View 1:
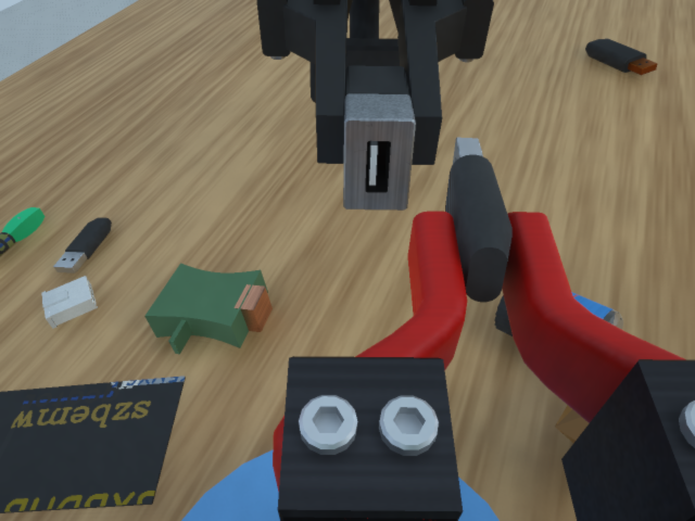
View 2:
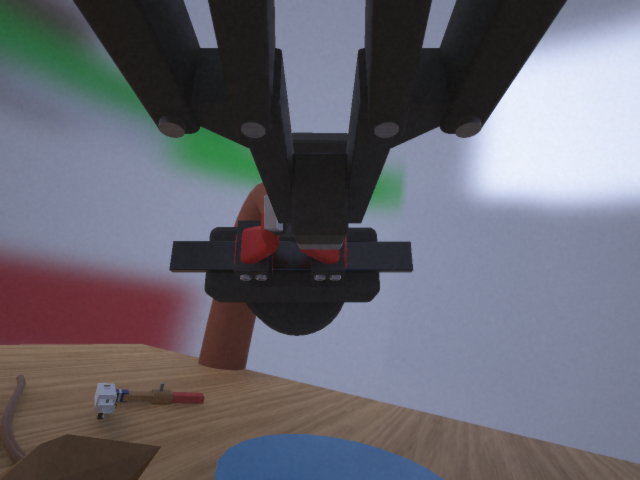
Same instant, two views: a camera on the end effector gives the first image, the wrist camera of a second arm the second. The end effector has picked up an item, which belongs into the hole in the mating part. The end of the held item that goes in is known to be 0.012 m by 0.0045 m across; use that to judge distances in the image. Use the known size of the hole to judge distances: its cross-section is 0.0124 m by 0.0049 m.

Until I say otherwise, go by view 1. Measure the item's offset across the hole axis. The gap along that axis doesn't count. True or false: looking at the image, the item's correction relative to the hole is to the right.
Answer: False
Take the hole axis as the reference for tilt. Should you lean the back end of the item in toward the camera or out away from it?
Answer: away
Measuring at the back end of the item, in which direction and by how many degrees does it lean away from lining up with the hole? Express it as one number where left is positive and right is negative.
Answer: +3.2°
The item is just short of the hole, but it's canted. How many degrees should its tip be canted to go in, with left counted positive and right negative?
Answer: +3.2°
